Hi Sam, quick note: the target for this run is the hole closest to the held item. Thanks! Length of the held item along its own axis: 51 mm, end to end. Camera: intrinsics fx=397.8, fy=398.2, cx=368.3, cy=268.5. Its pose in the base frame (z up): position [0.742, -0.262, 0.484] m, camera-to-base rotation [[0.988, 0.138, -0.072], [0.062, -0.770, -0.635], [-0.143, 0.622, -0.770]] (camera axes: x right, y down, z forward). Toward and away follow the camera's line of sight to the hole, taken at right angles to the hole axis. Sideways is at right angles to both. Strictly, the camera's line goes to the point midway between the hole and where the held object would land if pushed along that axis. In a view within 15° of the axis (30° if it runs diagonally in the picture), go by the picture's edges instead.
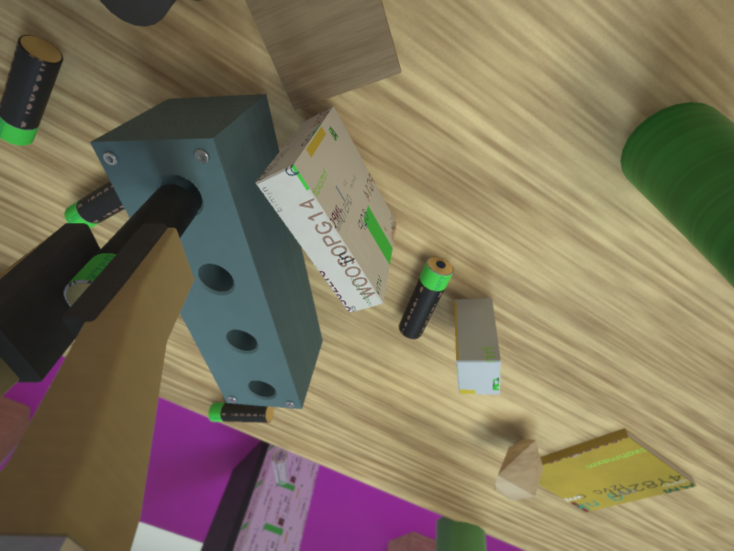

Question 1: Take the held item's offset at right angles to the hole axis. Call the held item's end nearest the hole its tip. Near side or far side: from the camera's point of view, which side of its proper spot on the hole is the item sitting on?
Near side
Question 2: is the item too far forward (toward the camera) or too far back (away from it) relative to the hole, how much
too far forward, 3.2 mm
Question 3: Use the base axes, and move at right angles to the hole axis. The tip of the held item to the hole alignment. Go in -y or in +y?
-y
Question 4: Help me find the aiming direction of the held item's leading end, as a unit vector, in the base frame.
[-0.12, -0.02, -0.99]
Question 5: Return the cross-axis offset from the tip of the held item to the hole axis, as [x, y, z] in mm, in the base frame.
[-2.9, -1.5, 0.0]
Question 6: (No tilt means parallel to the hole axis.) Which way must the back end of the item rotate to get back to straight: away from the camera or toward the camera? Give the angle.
Away from the camera, 6°
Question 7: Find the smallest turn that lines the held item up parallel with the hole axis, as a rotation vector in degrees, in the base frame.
[1, -7, 0]
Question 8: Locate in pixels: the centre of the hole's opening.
(179, 196)
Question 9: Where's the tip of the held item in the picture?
(177, 202)
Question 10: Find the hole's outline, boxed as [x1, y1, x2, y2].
[158, 176, 200, 214]
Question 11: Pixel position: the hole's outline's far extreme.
(168, 207)
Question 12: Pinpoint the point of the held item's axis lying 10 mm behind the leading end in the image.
(164, 217)
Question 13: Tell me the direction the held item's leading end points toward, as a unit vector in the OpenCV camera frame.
[0.02, -0.62, 0.79]
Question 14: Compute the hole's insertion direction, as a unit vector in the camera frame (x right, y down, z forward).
[0.14, -0.62, 0.77]
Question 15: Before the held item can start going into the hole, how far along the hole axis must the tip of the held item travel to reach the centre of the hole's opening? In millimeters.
6.5 mm
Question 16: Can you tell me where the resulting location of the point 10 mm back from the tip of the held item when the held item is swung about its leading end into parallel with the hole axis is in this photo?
(161, 218)
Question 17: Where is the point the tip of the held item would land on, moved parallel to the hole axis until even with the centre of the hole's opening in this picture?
(186, 193)
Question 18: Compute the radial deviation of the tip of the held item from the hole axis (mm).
3.3
